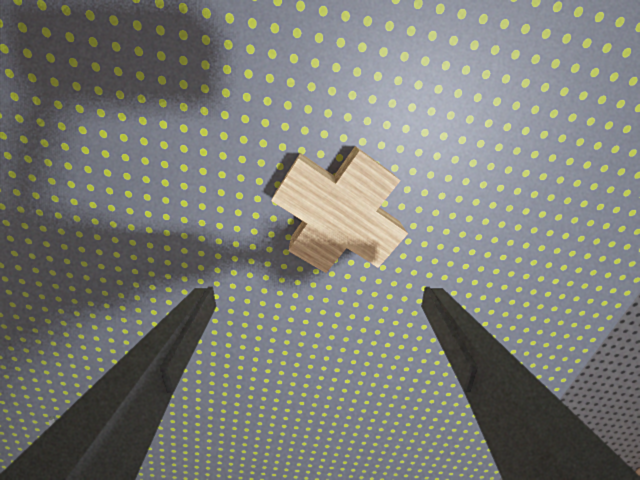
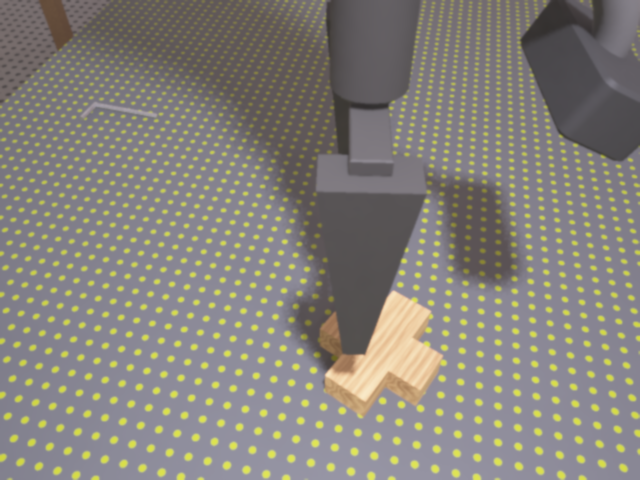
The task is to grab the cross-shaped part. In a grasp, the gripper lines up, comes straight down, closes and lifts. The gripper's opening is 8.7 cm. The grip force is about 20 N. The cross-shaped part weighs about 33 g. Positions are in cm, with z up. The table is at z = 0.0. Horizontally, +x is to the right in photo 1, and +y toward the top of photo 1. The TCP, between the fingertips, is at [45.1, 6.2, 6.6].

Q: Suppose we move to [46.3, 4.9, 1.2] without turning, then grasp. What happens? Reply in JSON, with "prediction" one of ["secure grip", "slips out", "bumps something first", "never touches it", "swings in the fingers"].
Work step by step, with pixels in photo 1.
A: Open fingertips: [267, 261] and [413, 261]
Their height above the table: 1.2 cm
Way in: clear.
The fingers overlap it by 0.6 cm from their tips.
They meet a corner or a slope.
That's too steep for friction to hold.
Answer: {"prediction": "slips out"}

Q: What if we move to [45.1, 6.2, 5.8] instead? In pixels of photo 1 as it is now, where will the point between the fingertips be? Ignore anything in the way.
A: [318, 285]

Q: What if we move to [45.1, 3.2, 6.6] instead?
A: [319, 349]

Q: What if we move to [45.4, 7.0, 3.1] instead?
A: [326, 243]

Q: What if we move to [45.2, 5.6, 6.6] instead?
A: [321, 308]

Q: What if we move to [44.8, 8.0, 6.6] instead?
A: [312, 258]

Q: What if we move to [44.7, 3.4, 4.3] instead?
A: [311, 315]
